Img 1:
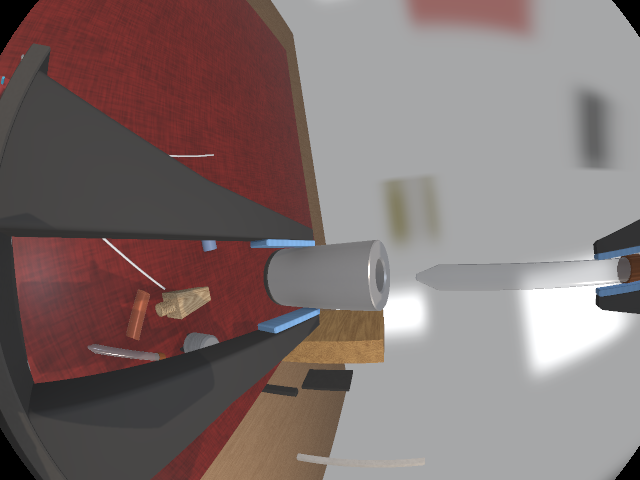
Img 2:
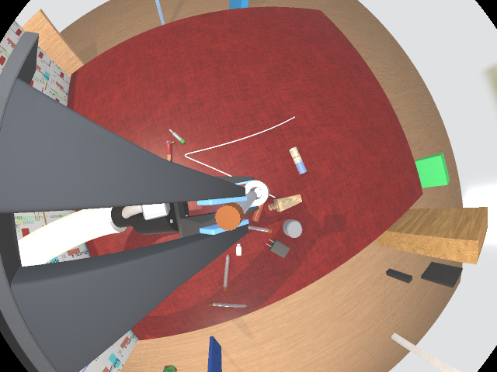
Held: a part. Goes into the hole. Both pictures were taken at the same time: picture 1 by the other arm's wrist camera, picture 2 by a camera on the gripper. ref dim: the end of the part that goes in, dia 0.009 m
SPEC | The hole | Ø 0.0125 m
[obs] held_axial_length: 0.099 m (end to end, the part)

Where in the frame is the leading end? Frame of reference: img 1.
(416, 277)
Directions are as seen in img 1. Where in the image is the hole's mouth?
(381, 275)
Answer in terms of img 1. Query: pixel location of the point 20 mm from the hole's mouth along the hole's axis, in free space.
(434, 272)
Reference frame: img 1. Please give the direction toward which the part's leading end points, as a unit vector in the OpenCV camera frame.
[-0.86, 0.03, 0.51]
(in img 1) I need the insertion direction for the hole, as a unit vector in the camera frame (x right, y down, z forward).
[-0.86, 0.09, 0.50]
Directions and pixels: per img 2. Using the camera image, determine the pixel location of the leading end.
(253, 194)
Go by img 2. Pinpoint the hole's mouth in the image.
(255, 193)
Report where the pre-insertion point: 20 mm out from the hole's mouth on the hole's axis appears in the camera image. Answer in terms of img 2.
(253, 193)
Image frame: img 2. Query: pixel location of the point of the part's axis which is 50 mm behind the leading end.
(245, 202)
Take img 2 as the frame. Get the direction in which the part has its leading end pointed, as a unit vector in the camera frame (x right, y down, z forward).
[0.11, -0.06, 0.99]
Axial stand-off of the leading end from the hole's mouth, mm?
13 mm
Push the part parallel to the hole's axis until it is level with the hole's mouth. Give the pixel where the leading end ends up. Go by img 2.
(254, 194)
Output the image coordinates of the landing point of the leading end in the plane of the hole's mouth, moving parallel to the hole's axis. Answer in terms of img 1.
(380, 278)
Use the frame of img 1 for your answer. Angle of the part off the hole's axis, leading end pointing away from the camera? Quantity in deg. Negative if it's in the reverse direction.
0
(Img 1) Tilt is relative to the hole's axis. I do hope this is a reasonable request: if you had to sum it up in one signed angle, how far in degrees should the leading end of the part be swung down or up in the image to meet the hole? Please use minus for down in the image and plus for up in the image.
-4°
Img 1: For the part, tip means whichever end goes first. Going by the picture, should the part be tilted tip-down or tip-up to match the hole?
tip-down
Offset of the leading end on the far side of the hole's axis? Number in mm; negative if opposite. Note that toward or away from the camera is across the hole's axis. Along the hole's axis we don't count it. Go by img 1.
-1
